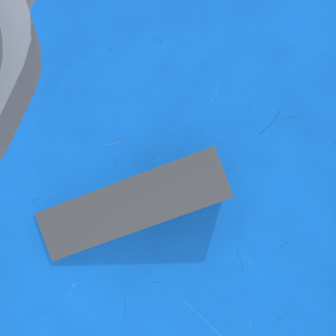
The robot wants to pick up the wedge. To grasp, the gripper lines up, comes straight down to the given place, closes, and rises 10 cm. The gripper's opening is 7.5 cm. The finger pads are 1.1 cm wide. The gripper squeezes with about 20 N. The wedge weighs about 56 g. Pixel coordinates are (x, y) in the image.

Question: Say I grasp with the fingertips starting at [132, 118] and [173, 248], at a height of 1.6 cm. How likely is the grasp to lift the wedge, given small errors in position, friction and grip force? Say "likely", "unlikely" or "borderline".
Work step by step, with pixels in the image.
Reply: Way in: clear.
The fingers overlap it by 1.2 cm from their tips.
Width at the pads: 2.8 cm
Once gripped, the pads press on it head-on.
Weight: about 56 g
Center of mass: [154, 196], 0.1 cm horizontally from the middle of where it's gripped
The pads can hold that.
Answer: likely
